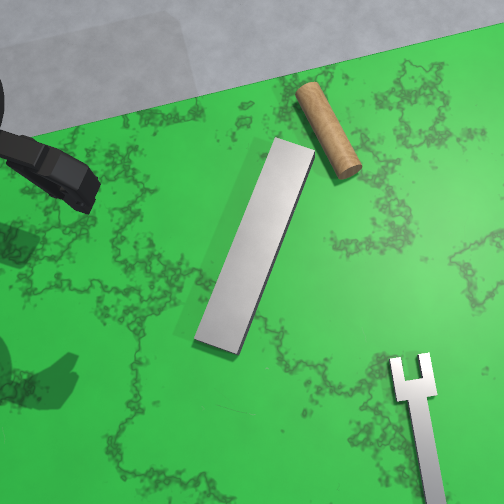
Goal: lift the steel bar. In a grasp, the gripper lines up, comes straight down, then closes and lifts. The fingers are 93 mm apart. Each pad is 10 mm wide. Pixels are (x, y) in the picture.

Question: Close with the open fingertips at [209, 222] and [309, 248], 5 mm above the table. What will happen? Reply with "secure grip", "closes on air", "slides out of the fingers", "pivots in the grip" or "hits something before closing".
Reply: secure grip
